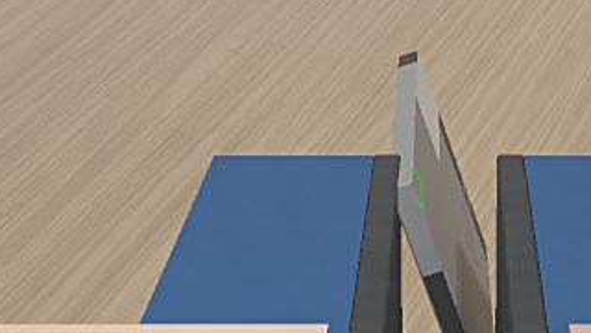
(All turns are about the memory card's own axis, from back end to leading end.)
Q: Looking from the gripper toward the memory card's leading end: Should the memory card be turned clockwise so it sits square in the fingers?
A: yes
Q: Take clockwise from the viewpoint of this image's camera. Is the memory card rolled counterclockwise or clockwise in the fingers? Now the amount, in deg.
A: counterclockwise, 18.3 degrees
